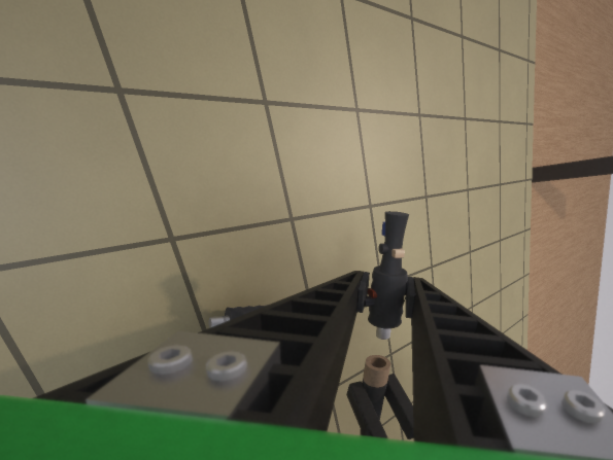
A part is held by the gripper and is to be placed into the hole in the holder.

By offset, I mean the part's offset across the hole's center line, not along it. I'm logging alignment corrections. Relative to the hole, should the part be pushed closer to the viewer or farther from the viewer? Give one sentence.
It should be pushed closer to the viewer.

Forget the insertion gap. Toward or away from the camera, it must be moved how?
Toward the camera

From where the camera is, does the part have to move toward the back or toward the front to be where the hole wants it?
front

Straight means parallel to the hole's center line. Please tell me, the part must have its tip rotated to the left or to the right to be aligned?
To the left.

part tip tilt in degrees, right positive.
3

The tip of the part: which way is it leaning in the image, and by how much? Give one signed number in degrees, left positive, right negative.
-3°
